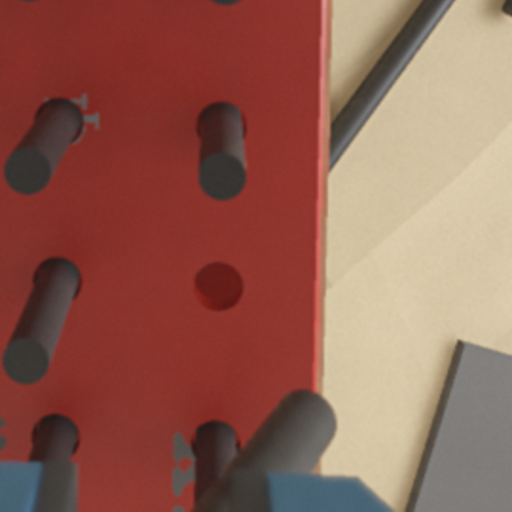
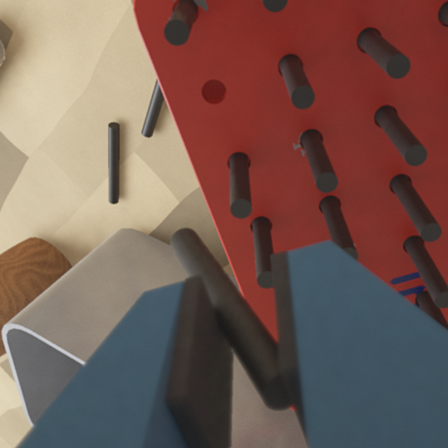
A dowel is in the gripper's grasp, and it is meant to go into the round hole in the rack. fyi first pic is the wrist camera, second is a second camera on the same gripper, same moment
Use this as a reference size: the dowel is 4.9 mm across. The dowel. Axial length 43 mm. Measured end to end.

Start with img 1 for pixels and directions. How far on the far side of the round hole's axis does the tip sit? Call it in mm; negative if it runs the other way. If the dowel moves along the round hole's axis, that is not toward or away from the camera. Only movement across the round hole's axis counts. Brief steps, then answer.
Img 1: tip at [306, 420], round hole at [218, 286]
Img 2: tip at [184, 241], round hole at [214, 91]
Let g be the gap along the axis, d the offset away from img 1's camera, and s the offset to the right in img 1
s ≈ 7.4 mm
In img 1 it looks 10.0 mm out along the axis: 0.29 g + 0.95 d - 0.07 s = 10.0
In img 2 it looks 24.7 mm out along the axis: 0.26 g - 0.84 d + 0.47 s = 24.7
Solving: g = 59.1 mm, d = -7.0 mm
=> -7.0
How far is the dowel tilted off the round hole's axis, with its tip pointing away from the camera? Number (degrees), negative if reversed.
2
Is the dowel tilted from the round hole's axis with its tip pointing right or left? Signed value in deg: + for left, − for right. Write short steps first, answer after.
Tip at [306, 420]
10 mm back along its center line: [269, 470]
If it were straight, that would be at [315, 476]
The difference has a component of 45.5 px left
At about 14.22 px/mm, that's 45.5 / 14.22 = 3.2 mm
Its back end leans asin(3.2 / 10) = 19° that way, so its tip points right
=> -19
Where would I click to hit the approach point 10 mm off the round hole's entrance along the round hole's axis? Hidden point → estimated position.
[218, 312]
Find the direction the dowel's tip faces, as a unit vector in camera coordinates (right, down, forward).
[0.39, -0.05, 0.92]
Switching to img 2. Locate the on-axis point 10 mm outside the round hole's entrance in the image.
[213, 103]
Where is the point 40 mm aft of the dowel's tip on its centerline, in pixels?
[273, 374]
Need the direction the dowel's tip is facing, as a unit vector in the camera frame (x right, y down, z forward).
[-0.34, -0.36, 0.87]
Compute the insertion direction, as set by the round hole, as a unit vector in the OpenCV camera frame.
[-0.03, -0.48, 0.88]
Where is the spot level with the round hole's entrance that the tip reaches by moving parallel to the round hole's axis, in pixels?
[199, 128]
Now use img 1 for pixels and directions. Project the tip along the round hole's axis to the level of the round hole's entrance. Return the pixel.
[274, 225]
